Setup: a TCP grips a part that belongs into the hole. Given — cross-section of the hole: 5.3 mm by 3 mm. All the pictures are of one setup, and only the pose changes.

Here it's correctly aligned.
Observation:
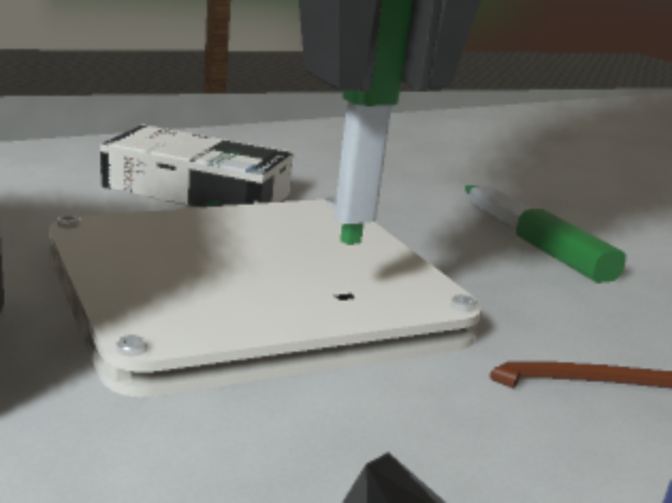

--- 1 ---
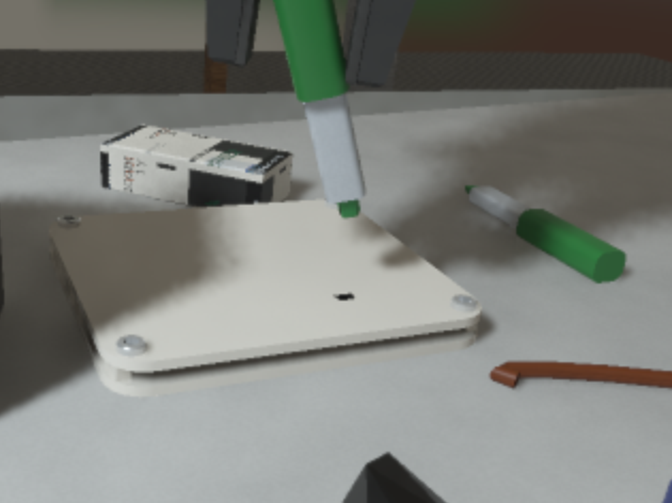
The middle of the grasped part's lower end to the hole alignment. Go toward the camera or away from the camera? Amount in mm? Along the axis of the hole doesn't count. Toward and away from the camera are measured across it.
Toward, 3.1 mm

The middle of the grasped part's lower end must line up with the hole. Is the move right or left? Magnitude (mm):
Right, 1.1 mm

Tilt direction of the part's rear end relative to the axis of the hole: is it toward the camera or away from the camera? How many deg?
Toward, 18°

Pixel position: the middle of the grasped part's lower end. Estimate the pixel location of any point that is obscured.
[350, 214]

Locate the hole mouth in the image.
[345, 297]

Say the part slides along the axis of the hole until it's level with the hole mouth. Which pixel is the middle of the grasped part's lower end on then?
[340, 290]

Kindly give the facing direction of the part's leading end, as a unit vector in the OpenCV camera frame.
[0.23, 0.74, 0.63]

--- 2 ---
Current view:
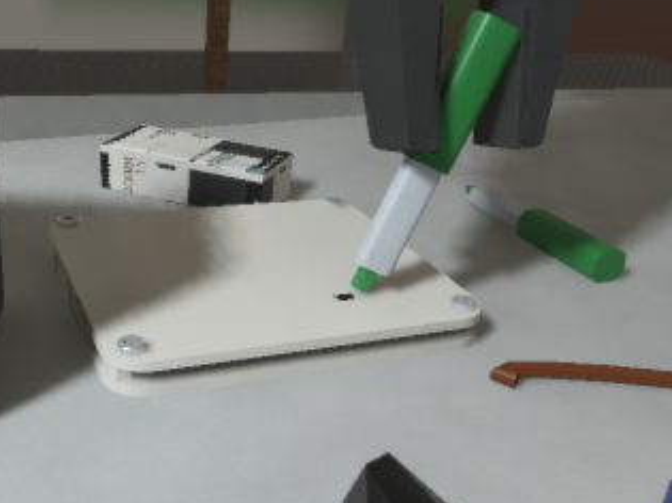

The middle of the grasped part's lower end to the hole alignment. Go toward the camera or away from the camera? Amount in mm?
Toward, 2.2 mm

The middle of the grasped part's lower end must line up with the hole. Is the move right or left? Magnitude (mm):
Left, 3.2 mm

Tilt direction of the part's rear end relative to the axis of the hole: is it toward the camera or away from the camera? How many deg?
Away, 12°

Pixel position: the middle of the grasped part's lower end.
[360, 289]

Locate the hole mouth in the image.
[345, 297]

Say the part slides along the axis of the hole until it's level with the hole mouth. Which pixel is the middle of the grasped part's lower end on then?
[359, 294]

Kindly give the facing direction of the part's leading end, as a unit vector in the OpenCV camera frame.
[-0.42, 0.87, 0.24]

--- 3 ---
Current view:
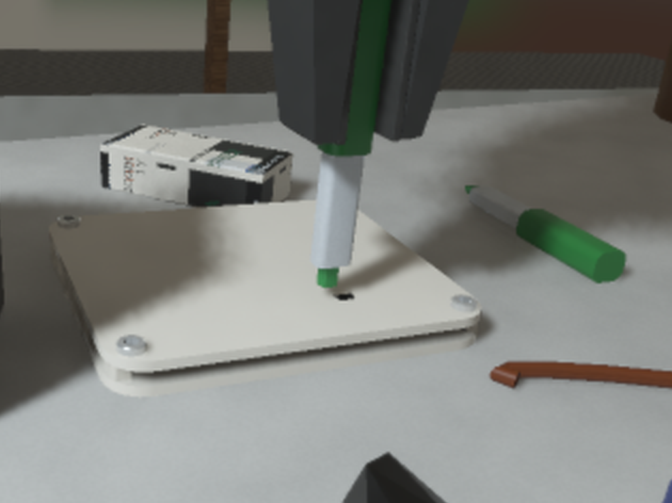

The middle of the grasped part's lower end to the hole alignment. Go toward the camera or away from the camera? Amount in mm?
Away, 1.0 mm

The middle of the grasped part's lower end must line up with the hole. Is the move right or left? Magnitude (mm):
Right, 4.2 mm

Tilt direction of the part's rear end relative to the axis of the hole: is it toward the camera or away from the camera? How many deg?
0°

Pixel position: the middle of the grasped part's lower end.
[327, 285]

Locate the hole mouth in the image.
[345, 297]

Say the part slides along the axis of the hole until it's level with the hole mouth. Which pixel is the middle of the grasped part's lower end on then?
[326, 296]

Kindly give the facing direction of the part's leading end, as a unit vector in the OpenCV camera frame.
[-0.07, 0.90, 0.42]

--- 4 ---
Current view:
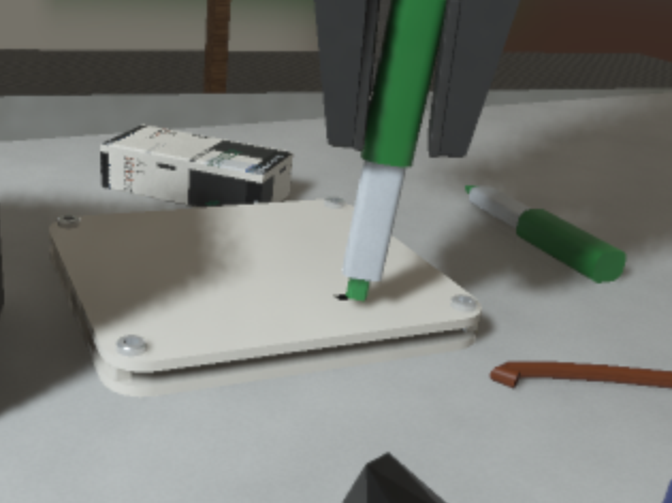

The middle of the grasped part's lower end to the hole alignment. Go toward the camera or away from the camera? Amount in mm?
Away, 4.7 mm

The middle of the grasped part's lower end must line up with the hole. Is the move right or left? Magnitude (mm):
Left, 2.6 mm

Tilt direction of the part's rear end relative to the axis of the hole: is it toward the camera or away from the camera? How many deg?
Away, 3°

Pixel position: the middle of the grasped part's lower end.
[356, 298]

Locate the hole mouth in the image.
[345, 297]

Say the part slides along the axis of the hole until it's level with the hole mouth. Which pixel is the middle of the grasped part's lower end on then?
[355, 307]

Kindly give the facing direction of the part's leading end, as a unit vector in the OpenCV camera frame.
[-0.15, 0.91, 0.38]

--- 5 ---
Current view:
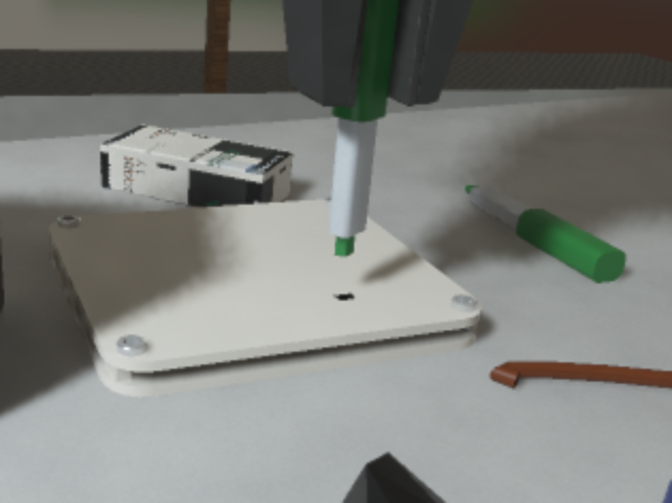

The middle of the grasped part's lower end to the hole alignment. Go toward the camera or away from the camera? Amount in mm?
Toward, 1.2 mm

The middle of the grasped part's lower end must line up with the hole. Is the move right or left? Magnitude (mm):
Right, 1.3 mm

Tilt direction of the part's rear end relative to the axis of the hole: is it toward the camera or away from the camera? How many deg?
Toward, 1°

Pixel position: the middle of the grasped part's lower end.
[344, 253]

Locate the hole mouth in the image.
[345, 297]

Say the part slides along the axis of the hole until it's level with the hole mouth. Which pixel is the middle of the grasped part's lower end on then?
[339, 294]

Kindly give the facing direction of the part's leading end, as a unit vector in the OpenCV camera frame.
[-0.05, 0.90, 0.43]

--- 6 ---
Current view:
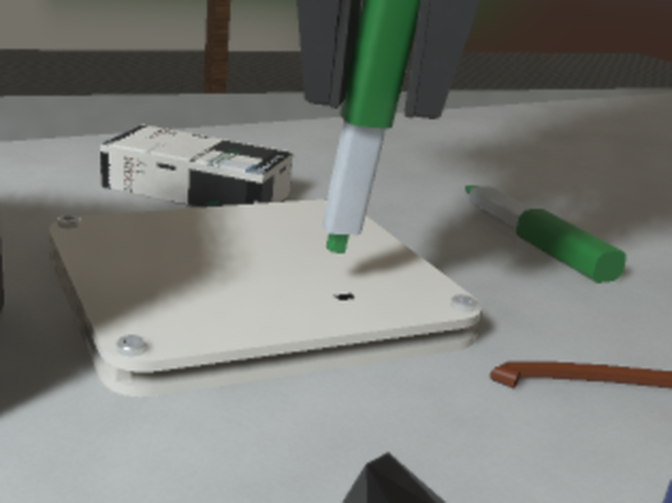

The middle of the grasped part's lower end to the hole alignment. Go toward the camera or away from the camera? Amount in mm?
Toward, 5.3 mm

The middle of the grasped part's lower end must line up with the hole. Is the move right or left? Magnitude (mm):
Right, 3.2 mm

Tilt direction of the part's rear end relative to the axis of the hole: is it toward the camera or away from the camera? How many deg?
Toward, 4°

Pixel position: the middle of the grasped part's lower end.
[336, 250]

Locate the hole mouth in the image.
[345, 297]

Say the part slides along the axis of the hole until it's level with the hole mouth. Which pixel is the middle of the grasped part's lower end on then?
[332, 285]

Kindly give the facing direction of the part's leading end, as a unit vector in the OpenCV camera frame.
[-0.15, 0.85, 0.50]

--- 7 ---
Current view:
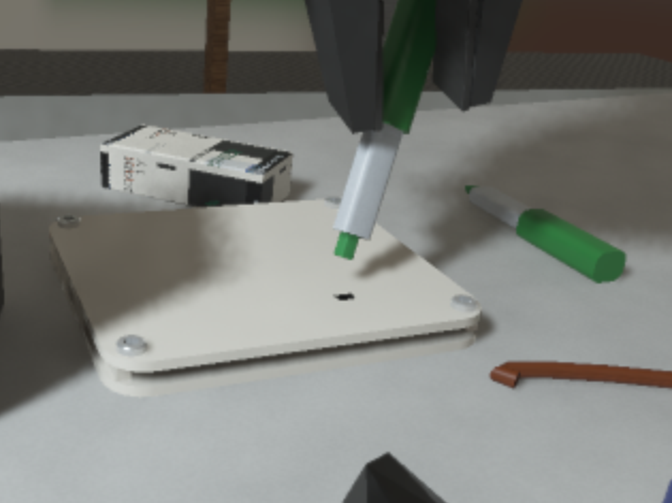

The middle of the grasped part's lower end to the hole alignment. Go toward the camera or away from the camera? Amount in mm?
Toward, 5.3 mm

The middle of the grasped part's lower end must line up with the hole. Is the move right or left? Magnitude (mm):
Right, 1.3 mm

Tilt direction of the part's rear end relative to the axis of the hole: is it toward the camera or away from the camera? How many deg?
Away, 26°

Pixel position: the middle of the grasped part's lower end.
[344, 257]

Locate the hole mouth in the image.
[345, 297]

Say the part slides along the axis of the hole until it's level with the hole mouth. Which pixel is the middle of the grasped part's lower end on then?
[340, 286]

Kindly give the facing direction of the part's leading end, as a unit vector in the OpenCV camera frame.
[-0.30, 0.96, 0.01]
